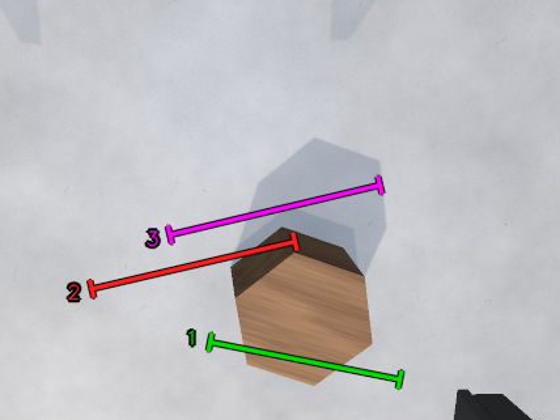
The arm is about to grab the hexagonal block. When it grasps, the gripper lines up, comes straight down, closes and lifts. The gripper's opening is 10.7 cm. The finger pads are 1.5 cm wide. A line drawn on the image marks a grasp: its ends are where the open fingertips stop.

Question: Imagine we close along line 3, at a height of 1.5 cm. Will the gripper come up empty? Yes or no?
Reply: Yes
